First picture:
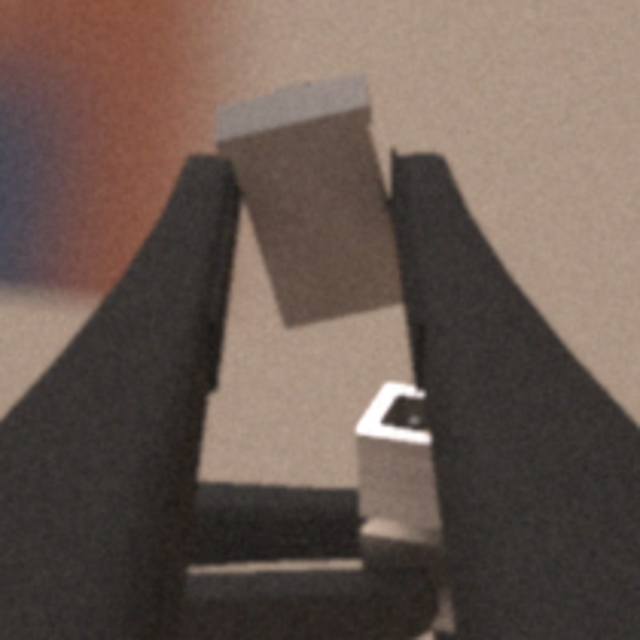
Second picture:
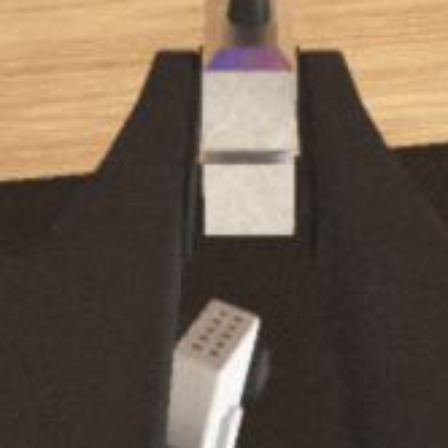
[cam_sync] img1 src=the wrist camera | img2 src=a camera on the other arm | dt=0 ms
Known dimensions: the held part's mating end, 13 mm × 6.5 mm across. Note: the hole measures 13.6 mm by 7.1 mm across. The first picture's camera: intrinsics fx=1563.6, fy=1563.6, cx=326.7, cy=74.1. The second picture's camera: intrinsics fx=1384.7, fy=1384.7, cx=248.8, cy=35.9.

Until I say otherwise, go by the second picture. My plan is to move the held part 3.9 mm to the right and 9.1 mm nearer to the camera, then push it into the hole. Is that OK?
No. That move goes the wrong way. Swing the held part's back end 12° to the right and 8° further from the camera, pivoting on its tip. Turn it 21° clockwise, as seen from its back end. Shift the held part 3.9 mm to the right and 9.1 mm further from the camera. Then push it straight in.
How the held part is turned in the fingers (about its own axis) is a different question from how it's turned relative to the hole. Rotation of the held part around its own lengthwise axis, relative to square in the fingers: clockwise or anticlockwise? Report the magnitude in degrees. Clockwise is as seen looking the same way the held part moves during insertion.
anticlockwise, 1°
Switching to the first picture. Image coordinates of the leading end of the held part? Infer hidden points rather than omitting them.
[347, 299]
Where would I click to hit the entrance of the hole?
[448, 418]
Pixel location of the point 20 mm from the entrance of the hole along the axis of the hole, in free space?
[445, 239]
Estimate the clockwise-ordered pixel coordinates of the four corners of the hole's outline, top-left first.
[396, 392], [521, 411], [504, 446], [374, 426]
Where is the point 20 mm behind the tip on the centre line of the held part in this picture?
[297, 127]
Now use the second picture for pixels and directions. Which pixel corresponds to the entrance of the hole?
[249, 190]
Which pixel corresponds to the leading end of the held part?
[217, 332]
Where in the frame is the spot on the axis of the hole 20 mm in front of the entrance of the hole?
[249, 316]
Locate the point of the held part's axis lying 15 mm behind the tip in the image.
[194, 433]
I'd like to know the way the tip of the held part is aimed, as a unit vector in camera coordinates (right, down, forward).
[0.20, -0.90, -0.38]
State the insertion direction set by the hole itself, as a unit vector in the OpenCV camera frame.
[0.00, -0.85, -0.52]
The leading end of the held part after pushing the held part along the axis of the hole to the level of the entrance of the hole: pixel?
[216, 240]
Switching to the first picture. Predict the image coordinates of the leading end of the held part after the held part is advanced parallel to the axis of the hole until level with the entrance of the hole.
[352, 423]
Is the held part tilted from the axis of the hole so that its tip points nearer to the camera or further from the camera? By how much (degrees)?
further, 9°
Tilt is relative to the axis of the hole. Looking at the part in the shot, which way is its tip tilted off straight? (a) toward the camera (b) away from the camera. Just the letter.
b
